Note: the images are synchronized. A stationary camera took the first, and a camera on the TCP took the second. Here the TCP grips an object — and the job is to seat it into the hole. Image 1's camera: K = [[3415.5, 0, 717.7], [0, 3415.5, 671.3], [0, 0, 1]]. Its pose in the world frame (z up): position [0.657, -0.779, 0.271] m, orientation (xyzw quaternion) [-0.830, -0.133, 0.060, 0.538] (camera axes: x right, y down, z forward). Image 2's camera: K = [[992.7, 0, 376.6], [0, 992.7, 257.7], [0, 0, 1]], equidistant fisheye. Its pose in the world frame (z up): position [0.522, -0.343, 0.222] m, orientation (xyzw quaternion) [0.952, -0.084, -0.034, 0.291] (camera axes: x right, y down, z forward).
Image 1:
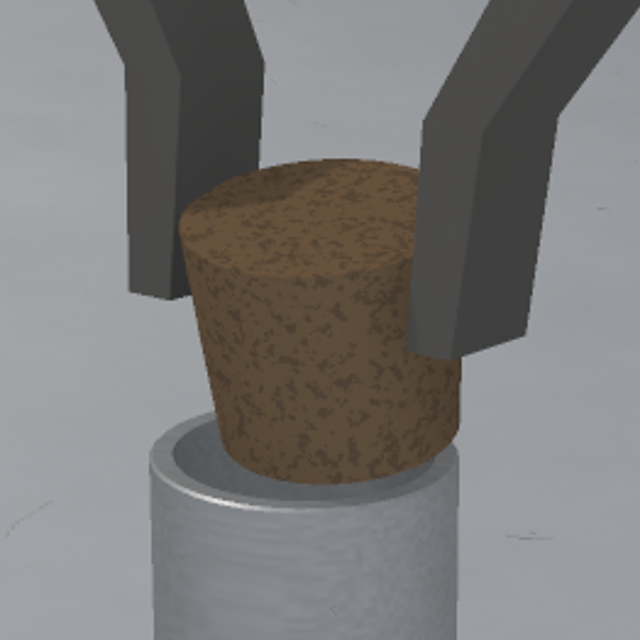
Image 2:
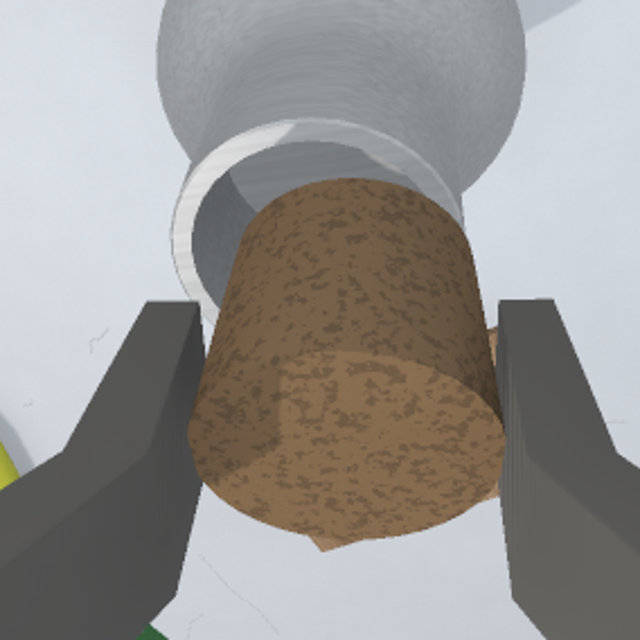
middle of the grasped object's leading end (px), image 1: (341, 426)
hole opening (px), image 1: (304, 452)
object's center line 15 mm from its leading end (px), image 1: (330, 317)
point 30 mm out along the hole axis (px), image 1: (303, 220)
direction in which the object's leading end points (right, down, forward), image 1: [0.03, 0.85, 0.53]
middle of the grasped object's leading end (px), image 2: (355, 271)
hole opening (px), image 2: (316, 254)
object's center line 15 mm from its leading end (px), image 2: (350, 362)
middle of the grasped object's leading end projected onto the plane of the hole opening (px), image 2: (356, 251)
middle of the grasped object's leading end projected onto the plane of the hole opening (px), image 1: (341, 459)

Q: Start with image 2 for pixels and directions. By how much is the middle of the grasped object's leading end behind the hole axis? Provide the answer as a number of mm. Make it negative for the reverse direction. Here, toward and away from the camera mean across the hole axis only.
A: -0.9

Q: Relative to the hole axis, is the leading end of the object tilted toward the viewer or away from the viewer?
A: toward

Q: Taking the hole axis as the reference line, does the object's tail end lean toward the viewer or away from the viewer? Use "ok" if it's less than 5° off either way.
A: away

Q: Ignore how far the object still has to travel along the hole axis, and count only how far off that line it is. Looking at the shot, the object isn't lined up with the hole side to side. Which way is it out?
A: Right

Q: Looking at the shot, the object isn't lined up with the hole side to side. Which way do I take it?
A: Left
